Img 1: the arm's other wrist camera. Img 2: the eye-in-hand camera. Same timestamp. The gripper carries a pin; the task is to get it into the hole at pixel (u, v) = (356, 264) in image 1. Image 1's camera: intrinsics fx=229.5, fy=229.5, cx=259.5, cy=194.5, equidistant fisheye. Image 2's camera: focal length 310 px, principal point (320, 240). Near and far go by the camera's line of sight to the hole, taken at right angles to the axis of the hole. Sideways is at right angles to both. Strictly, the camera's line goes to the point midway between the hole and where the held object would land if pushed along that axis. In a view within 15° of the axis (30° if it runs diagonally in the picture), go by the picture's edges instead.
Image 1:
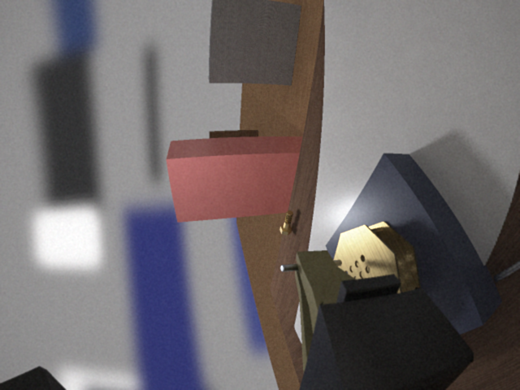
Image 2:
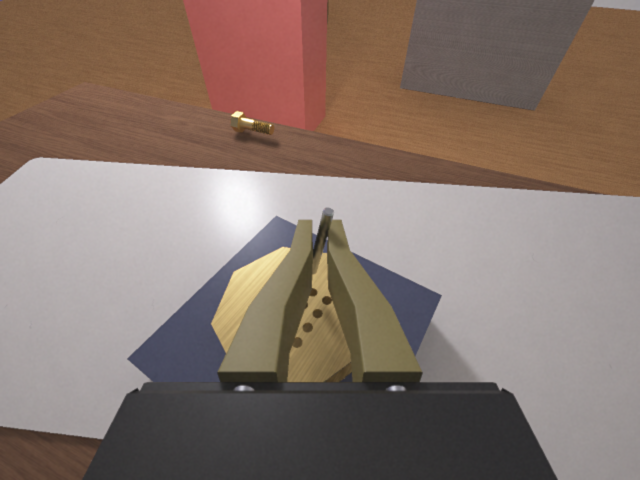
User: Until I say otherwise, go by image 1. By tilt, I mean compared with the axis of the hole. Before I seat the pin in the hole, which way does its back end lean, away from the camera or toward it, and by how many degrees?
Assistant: Toward the camera, by 8 degrees.
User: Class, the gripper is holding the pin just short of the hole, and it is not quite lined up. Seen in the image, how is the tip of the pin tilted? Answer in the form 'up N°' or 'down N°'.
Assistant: down 5°
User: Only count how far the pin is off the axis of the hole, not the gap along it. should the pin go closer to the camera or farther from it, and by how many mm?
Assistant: closer to the camera, 4.9 mm
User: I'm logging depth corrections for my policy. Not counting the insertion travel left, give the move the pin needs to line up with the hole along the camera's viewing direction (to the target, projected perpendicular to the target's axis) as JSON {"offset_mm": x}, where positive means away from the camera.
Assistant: {"offset_mm": -4.9}
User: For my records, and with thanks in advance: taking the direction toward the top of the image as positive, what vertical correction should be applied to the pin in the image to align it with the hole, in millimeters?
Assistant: -3.8 mm
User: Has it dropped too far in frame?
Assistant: No
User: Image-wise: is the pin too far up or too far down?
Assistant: Too far up
